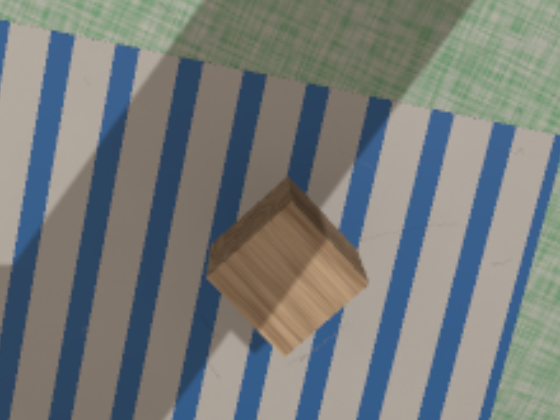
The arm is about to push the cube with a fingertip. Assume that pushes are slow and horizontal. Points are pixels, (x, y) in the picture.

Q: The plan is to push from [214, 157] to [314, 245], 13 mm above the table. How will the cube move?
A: It slides, and turns clockwise by about 45° (seen from above).
